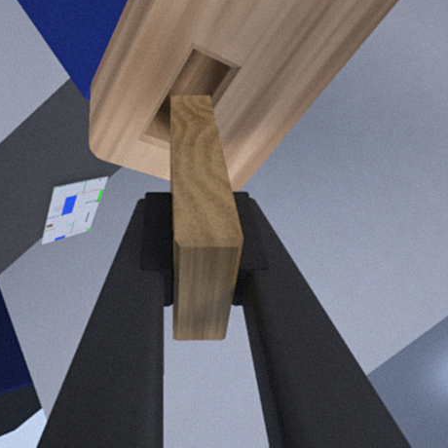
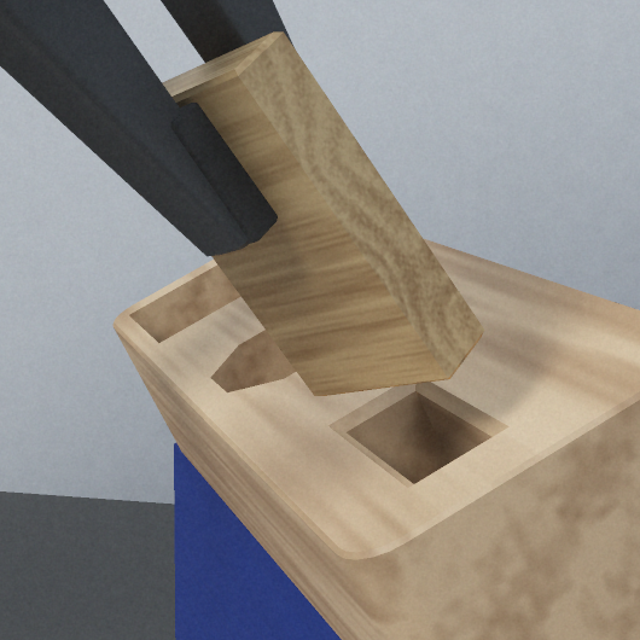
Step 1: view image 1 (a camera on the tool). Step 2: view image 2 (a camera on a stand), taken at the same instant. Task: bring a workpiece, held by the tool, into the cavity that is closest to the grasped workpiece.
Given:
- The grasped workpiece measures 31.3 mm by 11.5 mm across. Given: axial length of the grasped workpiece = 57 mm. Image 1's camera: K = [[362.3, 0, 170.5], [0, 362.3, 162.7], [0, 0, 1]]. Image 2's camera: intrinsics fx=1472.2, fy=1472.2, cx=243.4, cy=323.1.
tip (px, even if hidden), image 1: (188, 139)
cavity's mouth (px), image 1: (186, 105)
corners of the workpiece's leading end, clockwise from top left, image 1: (173, 96), (206, 96), (200, 176), (172, 176)
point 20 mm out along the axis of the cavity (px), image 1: (199, 139)
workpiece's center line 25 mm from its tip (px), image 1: (193, 190)
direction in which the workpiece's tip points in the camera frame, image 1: [-0.01, -0.58, 0.81]
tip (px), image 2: (399, 368)
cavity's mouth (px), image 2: (412, 426)
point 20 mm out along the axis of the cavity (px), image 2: (362, 324)
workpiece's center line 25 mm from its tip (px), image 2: (313, 247)
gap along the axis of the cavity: 12.3 mm
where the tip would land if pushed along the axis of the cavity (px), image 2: (430, 431)
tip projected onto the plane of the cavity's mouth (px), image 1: (181, 118)
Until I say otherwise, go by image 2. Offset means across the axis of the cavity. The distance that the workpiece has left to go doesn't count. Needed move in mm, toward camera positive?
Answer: -5.1 mm
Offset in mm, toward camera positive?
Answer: 5.1 mm
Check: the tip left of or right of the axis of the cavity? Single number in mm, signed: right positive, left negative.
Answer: 2.2
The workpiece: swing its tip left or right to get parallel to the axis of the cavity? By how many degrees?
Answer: 9° left
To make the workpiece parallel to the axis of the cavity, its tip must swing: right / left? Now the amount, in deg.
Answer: 9° left
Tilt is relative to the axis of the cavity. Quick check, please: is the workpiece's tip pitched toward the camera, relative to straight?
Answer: No
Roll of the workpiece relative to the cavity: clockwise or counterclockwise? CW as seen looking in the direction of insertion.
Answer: counterclockwise
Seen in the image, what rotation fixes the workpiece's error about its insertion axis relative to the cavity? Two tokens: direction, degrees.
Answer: clockwise 28
